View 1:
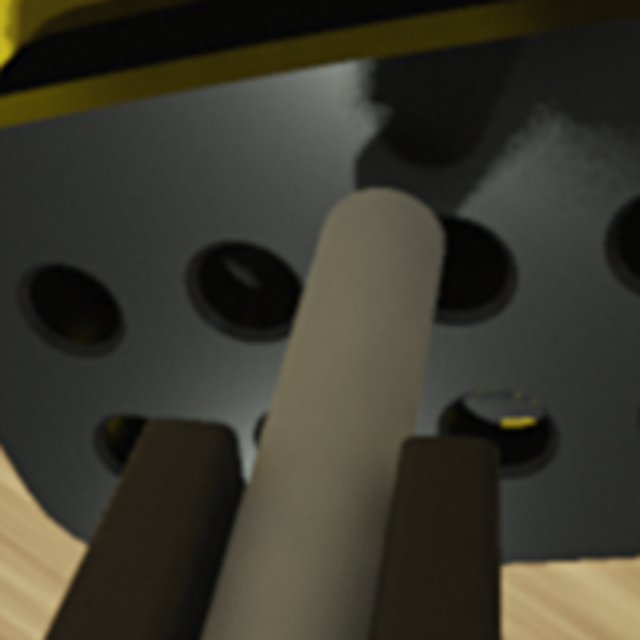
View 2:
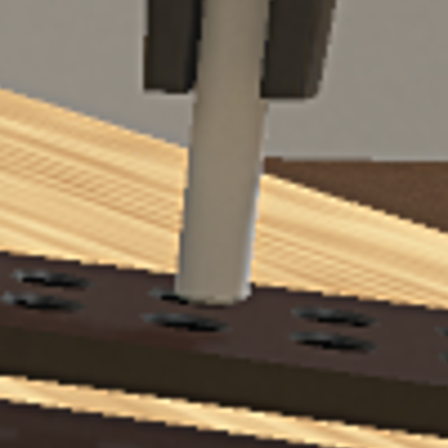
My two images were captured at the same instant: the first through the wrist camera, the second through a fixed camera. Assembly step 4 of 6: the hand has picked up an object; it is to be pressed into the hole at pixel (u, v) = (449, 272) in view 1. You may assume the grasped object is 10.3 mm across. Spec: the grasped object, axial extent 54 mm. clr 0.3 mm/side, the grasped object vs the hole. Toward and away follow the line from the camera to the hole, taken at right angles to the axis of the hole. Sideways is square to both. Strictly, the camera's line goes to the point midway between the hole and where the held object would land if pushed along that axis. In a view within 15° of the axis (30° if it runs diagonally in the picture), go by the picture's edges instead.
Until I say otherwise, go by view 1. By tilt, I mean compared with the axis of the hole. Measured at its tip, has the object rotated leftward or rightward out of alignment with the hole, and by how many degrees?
Leftward, 4°

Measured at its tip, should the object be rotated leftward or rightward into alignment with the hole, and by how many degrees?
Rightward, 4°

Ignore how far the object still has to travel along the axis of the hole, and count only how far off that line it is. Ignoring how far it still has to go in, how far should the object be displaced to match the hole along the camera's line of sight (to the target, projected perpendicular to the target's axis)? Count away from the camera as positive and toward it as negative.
+6 mm

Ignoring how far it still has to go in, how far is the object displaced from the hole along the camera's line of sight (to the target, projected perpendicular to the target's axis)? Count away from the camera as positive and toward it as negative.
-6 mm

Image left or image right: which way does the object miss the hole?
Image left
